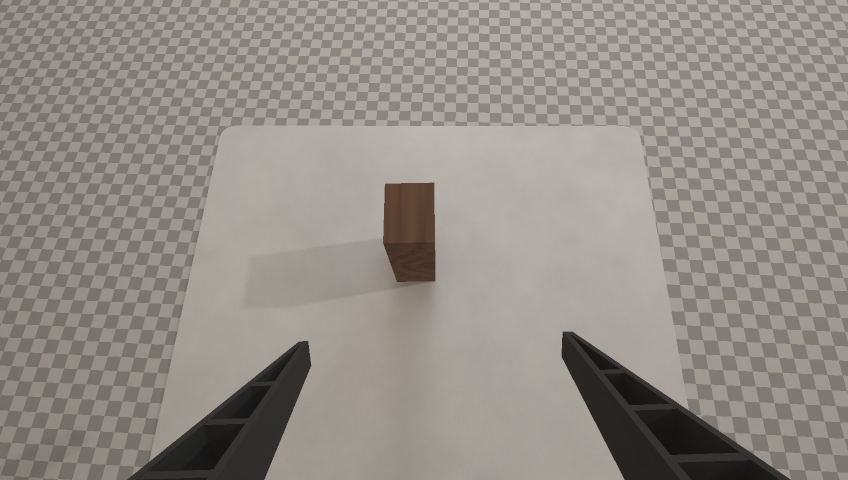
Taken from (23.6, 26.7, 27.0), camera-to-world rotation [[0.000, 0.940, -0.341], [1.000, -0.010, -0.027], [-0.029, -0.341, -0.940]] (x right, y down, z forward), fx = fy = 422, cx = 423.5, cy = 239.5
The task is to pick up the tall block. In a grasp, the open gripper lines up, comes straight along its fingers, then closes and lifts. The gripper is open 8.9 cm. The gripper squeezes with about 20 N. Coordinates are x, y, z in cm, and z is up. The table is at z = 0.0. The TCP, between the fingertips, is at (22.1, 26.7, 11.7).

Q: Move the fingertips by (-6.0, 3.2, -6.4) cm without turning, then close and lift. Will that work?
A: No.
